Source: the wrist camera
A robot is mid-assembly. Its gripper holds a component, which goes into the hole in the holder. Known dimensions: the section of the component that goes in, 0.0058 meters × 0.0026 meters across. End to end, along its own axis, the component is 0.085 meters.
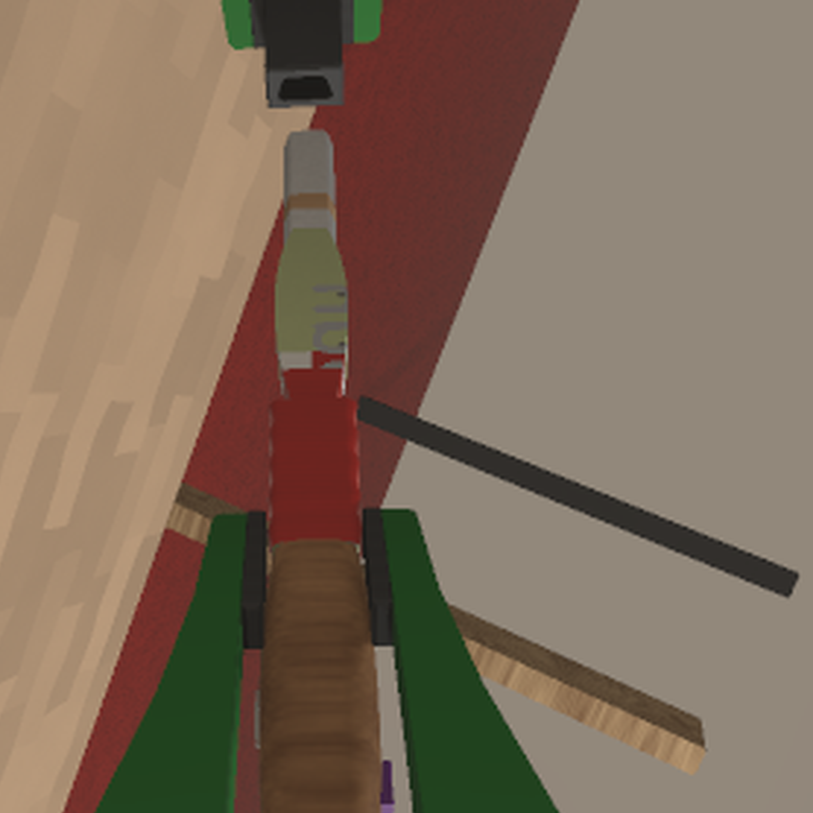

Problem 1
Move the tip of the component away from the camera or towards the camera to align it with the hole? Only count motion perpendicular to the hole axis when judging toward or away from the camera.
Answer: Towards
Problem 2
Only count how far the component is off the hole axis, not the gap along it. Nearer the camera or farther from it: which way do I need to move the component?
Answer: Nearer the camera.
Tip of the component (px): x=308, y=138
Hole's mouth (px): x=304, y=88
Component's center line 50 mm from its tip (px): x=315, y=506
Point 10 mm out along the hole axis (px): x=306, y=145
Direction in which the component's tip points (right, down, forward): [0.00, -0.82, 0.57]
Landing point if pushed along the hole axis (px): x=307, y=100
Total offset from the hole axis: 1.7 mm
